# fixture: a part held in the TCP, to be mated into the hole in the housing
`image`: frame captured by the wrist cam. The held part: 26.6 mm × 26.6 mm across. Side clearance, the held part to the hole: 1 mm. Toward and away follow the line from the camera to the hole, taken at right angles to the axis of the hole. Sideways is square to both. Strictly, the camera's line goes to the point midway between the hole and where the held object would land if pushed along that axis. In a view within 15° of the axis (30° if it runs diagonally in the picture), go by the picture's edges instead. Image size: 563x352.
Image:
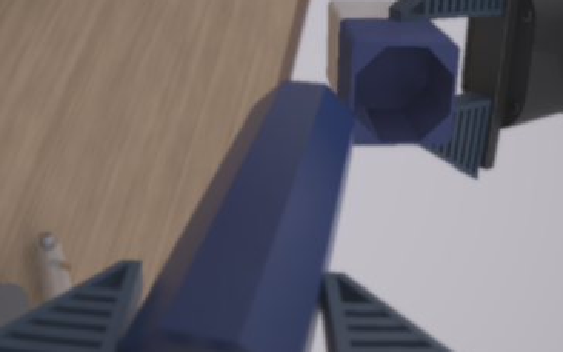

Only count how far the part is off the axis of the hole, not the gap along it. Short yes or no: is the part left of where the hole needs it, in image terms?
Yes
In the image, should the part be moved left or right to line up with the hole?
Right
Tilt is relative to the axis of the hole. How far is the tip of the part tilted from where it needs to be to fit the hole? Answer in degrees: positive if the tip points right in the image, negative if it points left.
+12.6°
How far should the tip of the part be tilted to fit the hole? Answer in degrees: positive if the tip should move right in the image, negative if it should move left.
-12.6°
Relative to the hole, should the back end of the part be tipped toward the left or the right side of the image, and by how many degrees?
Toward the right side, 12.6 degrees
